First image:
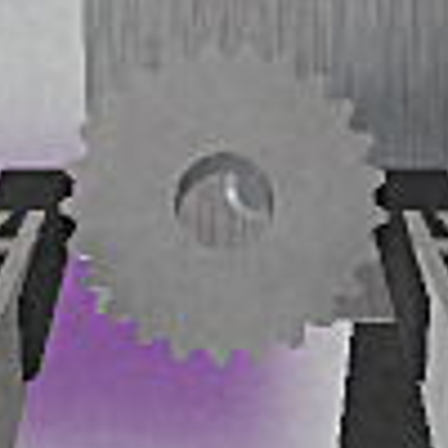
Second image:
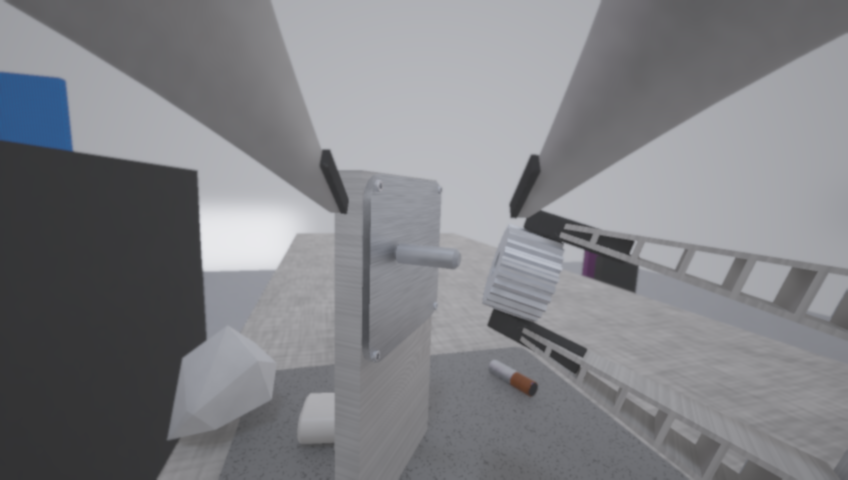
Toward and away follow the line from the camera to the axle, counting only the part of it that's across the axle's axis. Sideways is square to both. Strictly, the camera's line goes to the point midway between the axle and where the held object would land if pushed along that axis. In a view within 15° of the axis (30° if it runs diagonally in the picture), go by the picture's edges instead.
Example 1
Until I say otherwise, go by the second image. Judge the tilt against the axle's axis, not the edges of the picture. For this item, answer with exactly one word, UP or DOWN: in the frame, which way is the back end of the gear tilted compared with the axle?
DOWN
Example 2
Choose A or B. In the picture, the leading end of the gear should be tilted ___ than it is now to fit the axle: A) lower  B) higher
A
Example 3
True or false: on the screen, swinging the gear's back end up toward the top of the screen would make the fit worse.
False
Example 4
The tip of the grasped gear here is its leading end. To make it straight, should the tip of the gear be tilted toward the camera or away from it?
The tip should be tilted 15° away from the camera.
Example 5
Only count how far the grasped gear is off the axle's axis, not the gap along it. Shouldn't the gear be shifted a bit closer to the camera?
No
